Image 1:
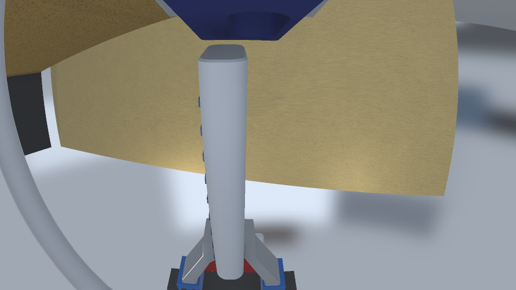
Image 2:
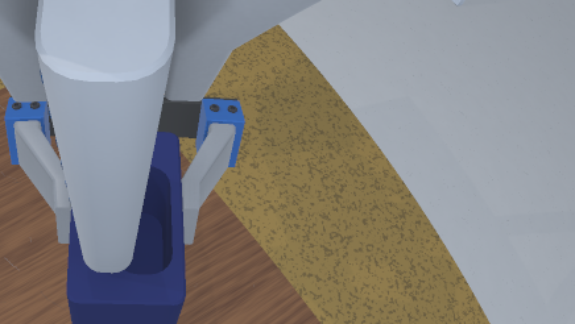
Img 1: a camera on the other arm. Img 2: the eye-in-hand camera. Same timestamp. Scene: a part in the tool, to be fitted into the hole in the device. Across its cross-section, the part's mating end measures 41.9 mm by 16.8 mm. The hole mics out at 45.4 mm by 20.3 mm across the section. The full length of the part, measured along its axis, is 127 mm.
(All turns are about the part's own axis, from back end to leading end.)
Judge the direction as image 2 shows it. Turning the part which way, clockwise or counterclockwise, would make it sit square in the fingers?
counterclockwise

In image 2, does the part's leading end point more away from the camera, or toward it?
away
